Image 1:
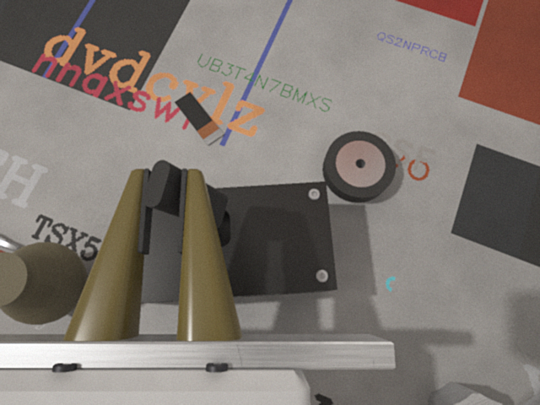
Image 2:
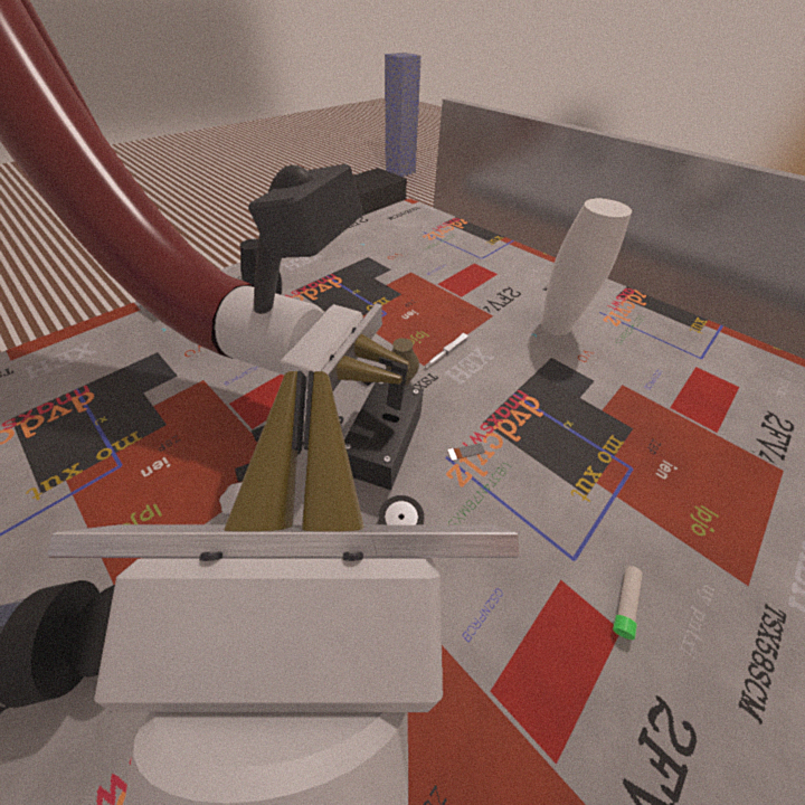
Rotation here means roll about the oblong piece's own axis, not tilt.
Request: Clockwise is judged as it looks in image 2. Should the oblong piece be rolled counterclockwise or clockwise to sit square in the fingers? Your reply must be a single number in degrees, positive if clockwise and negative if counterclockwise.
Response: -15
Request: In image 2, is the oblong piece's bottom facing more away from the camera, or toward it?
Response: Away
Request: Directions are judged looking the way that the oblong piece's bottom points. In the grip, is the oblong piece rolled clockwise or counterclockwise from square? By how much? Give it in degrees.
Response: Clockwise, 15°
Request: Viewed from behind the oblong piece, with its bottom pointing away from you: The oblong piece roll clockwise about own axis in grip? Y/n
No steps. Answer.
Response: Yes
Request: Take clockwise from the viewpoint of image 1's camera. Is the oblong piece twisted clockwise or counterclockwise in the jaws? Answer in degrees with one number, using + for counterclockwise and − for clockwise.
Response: -15
